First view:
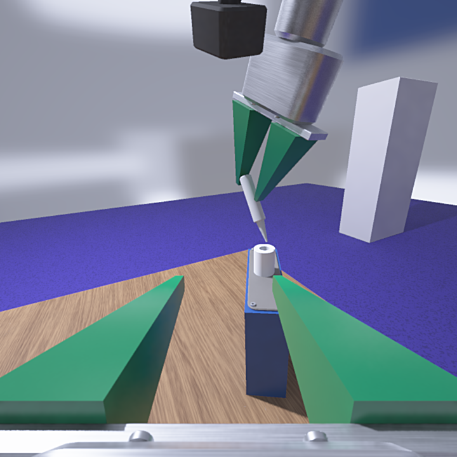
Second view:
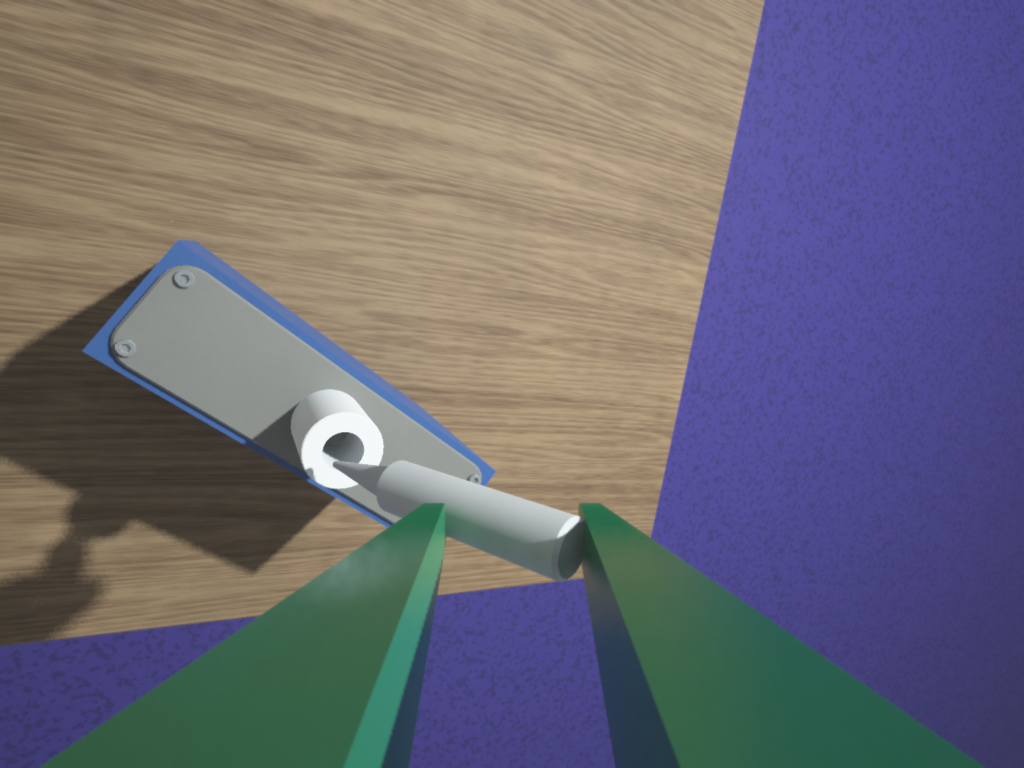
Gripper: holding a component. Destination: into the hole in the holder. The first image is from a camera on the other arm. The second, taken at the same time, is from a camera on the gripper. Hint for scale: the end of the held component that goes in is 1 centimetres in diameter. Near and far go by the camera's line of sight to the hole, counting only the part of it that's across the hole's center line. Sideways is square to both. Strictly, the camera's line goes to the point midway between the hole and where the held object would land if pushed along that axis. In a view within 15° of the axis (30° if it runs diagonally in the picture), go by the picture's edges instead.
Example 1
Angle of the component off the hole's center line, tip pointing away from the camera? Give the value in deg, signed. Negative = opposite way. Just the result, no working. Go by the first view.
-20

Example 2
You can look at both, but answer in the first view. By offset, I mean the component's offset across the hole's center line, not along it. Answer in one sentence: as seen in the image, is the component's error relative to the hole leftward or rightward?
Its error is rightward.

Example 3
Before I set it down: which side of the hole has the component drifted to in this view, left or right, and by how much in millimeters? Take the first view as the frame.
Right, 2.8 millimeters

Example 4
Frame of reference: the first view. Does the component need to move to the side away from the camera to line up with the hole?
Yes

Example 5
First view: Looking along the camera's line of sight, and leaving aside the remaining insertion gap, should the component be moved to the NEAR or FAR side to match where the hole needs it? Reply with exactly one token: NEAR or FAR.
FAR

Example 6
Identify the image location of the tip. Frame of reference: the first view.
x=266, y=241

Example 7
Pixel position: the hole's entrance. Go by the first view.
x=264, y=248

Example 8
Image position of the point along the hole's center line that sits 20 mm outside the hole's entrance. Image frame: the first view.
x=264, y=232

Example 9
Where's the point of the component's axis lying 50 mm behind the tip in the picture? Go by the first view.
x=253, y=201

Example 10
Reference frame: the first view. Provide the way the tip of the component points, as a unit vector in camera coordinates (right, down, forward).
[0.31, 0.95, -0.06]

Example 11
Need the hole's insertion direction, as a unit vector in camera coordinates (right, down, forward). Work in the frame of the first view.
[0.04, 0.94, 0.33]

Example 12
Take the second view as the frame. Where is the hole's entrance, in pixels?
x=343, y=451

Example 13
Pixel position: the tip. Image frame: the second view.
x=335, y=464

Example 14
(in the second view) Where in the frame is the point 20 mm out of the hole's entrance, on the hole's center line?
x=356, y=474

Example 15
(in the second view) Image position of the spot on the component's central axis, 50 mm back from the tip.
x=461, y=509

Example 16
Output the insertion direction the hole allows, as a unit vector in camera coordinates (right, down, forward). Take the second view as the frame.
[-0.44, -0.22, 0.87]

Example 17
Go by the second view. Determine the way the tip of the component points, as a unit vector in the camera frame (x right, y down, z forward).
[-0.80, -0.14, 0.58]

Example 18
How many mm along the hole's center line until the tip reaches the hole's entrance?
9.9 mm

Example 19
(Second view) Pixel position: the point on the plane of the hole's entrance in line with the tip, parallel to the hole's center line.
x=329, y=453

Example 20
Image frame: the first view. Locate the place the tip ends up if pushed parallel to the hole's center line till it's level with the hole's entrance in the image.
x=266, y=249
